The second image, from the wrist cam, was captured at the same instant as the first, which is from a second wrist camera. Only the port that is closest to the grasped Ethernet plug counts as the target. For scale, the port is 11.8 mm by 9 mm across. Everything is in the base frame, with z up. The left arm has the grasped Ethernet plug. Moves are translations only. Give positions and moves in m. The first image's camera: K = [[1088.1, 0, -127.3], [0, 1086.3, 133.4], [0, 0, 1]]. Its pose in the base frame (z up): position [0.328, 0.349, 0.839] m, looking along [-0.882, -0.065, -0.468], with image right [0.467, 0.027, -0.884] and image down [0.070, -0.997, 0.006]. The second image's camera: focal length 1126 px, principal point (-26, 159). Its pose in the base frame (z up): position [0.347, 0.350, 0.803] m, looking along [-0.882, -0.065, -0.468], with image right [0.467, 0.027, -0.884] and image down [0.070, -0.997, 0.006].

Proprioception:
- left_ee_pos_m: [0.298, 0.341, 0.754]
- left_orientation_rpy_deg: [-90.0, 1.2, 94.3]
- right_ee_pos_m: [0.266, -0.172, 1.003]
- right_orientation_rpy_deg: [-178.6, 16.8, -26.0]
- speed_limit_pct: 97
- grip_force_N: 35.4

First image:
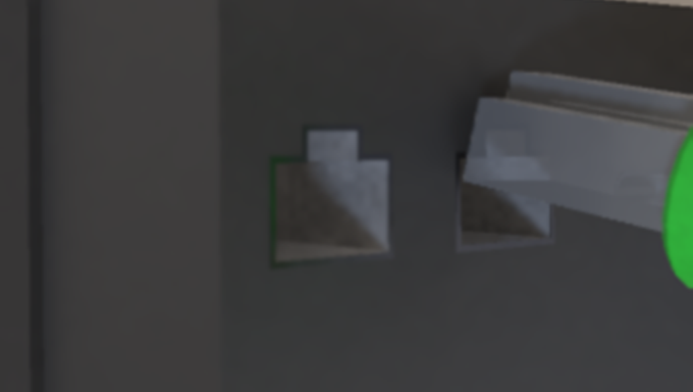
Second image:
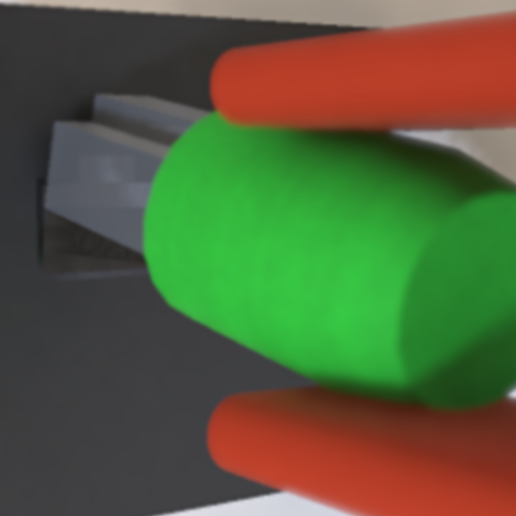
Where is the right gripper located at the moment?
[0.266, -0.172, 1.003]
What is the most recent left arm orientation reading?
[-90.0, 1.2, 94.3]
